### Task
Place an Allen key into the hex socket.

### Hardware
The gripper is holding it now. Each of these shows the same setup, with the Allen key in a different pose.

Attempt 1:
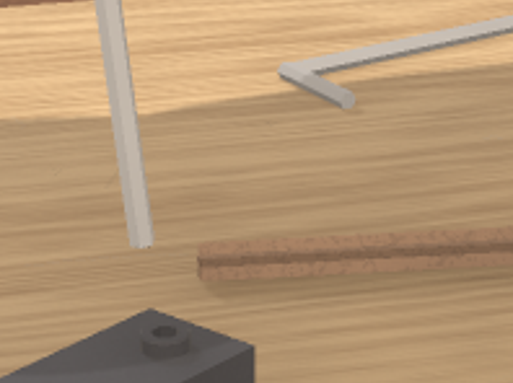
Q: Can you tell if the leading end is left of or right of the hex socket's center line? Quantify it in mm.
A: left, 3.5 mm
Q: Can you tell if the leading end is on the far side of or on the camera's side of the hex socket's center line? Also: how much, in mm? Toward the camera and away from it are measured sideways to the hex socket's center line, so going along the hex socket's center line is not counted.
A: far side, 3.1 mm
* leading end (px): [142, 243]
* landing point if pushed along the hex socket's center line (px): [145, 325]

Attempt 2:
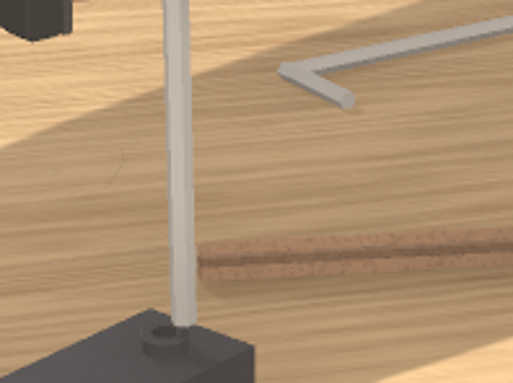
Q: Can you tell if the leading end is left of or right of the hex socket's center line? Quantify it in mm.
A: right, 3.3 mm
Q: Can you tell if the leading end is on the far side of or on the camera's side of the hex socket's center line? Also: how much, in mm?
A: far side, 0.1 mm
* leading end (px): [183, 322]
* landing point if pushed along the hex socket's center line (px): [184, 331]

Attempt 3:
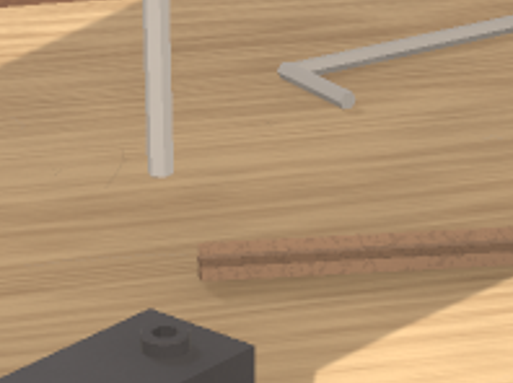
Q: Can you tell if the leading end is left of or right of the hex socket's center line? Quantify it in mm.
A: 0.0 mm
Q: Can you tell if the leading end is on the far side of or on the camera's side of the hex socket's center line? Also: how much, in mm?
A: 0.0 mm
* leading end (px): [160, 173]
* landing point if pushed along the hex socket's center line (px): [165, 331]

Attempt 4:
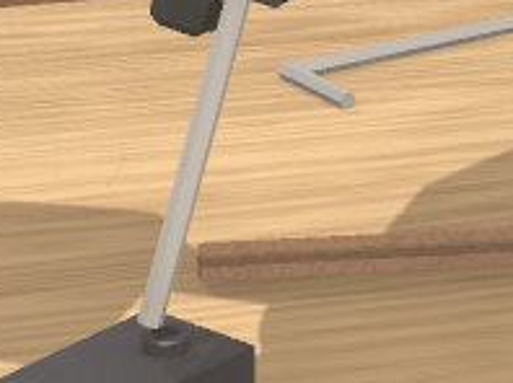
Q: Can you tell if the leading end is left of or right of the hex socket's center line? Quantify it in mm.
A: left, 2.7 mm
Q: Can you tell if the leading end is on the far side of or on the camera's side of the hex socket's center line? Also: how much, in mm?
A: camera's side, 2.3 mm
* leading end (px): [149, 324]
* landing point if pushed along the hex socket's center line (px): [149, 338]

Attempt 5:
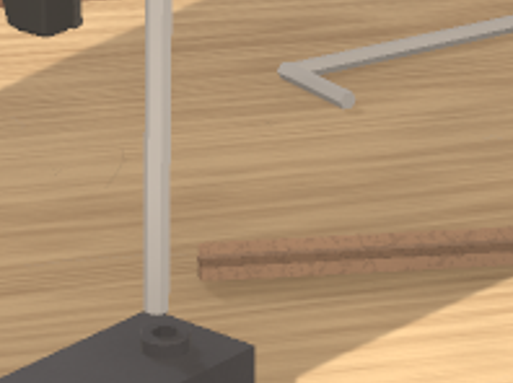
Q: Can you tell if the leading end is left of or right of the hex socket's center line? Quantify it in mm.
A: left, 1.5 mm
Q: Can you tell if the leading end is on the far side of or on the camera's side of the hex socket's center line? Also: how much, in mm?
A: far side, 2.1 mm
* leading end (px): [156, 311]
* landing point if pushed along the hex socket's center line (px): [156, 327]

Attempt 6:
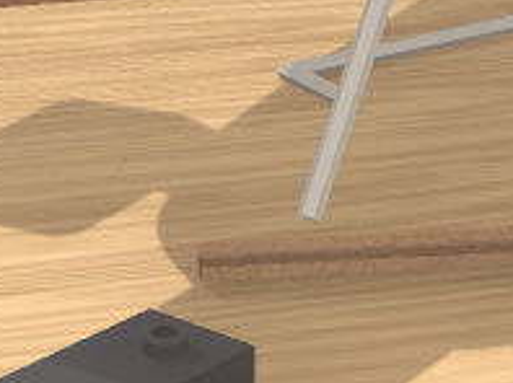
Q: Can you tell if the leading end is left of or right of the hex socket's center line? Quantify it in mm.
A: right, 25.3 mm
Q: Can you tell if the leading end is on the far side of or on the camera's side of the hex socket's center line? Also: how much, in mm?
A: far side, 13.7 mm
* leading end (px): [307, 218]
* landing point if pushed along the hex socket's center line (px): [308, 297]

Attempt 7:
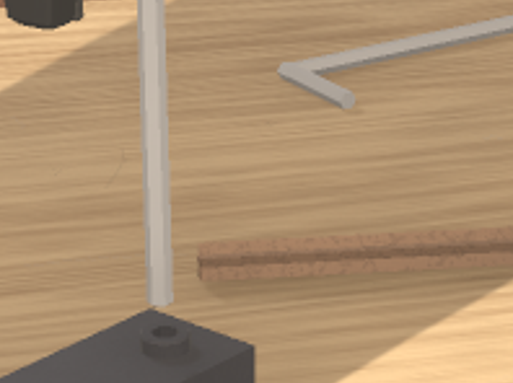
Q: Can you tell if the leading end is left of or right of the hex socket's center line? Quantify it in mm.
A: left, 0.7 mm
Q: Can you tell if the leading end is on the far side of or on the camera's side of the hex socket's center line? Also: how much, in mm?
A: camera's side, 1.2 mm
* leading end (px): [160, 302]
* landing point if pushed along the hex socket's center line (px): [161, 335]

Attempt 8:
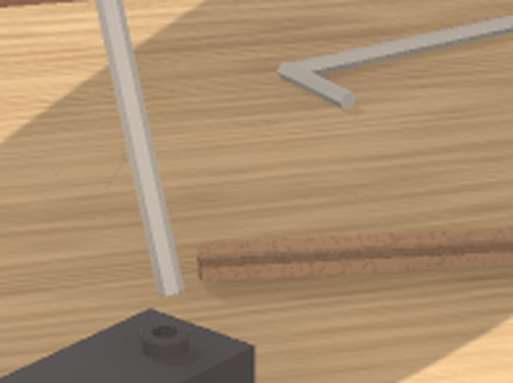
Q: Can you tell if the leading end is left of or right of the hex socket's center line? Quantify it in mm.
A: right, 1.2 mm
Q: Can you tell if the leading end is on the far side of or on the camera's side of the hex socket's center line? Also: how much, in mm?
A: camera's side, 1.2 mm
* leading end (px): [171, 293]
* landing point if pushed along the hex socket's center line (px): [172, 334]
